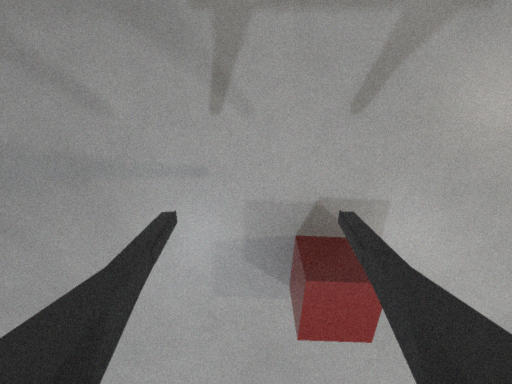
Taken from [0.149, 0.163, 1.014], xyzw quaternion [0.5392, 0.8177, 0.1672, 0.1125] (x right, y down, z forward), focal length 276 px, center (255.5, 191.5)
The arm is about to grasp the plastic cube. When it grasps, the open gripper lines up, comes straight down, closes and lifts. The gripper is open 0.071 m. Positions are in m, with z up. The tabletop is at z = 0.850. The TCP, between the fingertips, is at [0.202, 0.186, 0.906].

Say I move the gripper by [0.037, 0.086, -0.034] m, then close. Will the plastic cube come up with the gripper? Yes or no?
No

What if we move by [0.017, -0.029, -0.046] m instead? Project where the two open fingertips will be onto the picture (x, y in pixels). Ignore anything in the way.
[143, 186] and [261, 186]

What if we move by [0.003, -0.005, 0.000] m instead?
[164, 217] and [325, 217]

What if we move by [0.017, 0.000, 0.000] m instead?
[166, 245] and [320, 245]

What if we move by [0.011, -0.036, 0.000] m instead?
[89, 208] and [252, 207]
